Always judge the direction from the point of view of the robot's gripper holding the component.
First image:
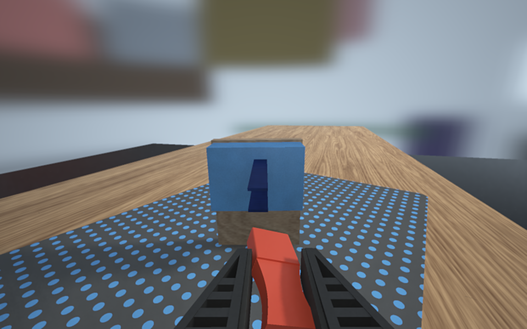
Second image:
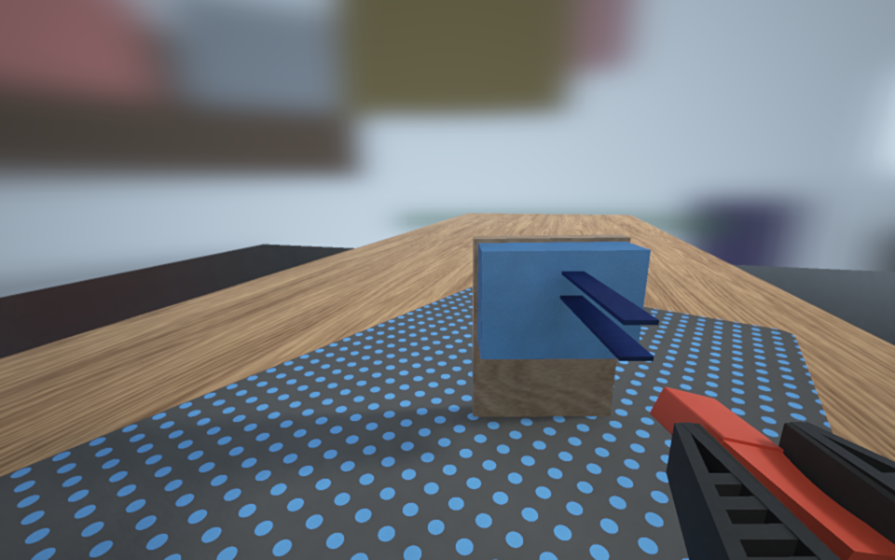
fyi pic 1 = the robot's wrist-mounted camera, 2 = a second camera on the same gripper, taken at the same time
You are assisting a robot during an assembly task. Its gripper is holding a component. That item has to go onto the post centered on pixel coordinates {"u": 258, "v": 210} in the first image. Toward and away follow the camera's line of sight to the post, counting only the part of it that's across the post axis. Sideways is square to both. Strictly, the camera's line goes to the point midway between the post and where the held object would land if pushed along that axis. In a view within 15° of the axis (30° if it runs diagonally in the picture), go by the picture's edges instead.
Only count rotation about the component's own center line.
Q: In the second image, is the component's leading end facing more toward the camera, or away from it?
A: Away
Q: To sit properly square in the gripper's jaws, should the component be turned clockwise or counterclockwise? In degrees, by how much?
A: Counterclockwise, 19°
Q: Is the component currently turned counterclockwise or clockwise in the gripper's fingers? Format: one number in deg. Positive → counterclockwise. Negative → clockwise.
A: -19
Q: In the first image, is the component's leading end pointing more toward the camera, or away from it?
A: Away
